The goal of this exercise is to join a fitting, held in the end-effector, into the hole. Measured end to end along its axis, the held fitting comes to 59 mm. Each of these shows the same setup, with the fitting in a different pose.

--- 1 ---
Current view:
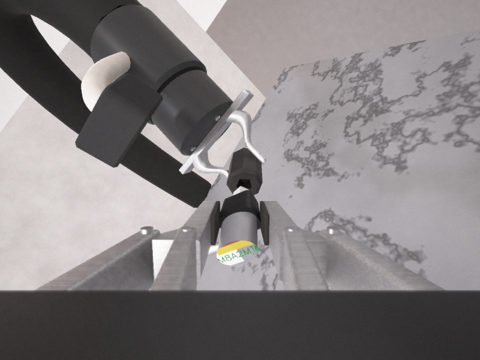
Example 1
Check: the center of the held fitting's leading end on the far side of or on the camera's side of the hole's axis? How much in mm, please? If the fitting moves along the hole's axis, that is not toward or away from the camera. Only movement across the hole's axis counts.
1 mm to the camera's side

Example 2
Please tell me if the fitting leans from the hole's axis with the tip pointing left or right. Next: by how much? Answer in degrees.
0°

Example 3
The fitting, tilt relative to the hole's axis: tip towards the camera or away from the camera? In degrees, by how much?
1° away

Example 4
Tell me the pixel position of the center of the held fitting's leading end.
[241, 191]

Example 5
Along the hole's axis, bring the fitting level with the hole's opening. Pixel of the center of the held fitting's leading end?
[242, 183]

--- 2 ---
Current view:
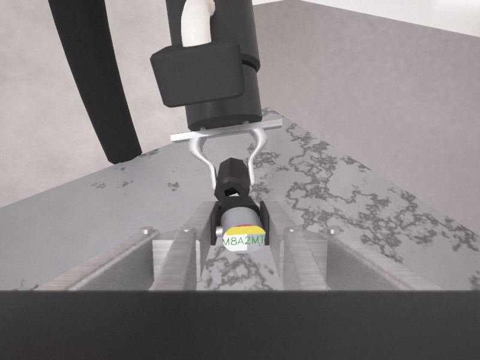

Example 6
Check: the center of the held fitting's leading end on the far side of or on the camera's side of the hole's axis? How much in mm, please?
0 mm

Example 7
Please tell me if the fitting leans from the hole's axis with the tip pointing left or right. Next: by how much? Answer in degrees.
6° left

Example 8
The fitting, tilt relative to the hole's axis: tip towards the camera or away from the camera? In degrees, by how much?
12° away

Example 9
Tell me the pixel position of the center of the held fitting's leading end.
[234, 199]

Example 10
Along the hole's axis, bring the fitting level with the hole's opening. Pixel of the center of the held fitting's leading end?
[234, 193]

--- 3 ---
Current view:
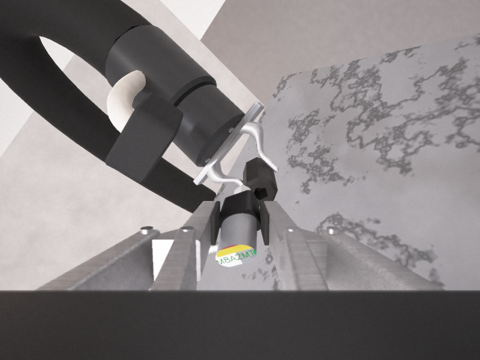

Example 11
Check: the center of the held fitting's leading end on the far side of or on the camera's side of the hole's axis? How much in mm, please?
12 mm to the camera's side

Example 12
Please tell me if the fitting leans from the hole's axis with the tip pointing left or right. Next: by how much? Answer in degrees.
4° right

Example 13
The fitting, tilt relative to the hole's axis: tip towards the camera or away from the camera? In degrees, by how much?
4° towards

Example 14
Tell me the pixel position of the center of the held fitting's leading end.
[243, 189]

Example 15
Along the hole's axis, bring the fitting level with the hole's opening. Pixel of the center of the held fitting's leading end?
[243, 180]

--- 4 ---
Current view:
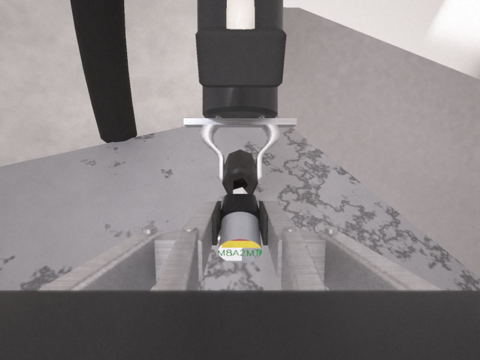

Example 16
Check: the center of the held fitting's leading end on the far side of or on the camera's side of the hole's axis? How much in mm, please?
0 mm

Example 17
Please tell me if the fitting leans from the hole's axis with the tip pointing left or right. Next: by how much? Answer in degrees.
0°

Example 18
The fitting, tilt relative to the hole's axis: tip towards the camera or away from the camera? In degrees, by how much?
0°

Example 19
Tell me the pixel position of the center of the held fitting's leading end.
[240, 192]

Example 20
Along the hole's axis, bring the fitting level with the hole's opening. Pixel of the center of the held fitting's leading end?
[240, 184]

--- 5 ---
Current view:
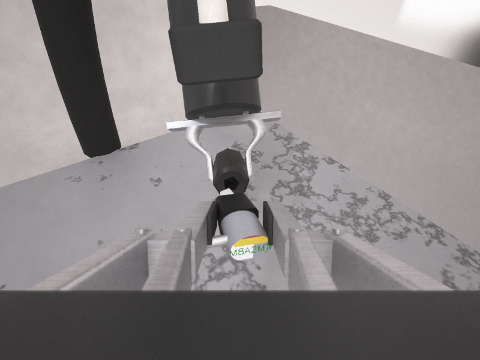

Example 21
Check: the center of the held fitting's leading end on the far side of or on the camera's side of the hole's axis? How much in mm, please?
3 mm to the far side

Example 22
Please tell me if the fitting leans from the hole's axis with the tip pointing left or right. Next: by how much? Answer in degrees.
11° left

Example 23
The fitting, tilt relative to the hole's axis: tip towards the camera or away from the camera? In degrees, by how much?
0°

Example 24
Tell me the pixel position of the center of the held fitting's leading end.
[226, 194]

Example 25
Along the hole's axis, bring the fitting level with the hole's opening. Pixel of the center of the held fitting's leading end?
[225, 187]

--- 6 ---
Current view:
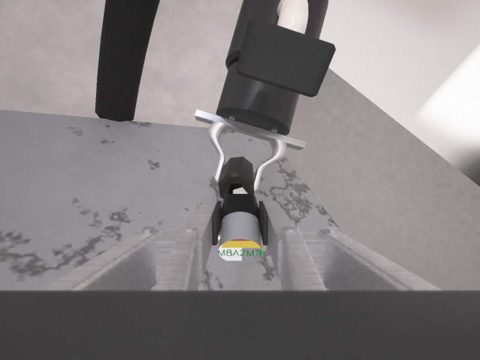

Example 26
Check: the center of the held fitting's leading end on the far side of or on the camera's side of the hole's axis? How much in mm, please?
0 mm

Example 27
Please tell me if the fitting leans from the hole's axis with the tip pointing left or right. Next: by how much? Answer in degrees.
2° left

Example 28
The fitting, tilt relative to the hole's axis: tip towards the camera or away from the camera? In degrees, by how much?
5° towards

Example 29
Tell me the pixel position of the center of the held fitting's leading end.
[240, 192]

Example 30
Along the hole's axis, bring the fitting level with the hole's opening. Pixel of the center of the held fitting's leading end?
[240, 191]
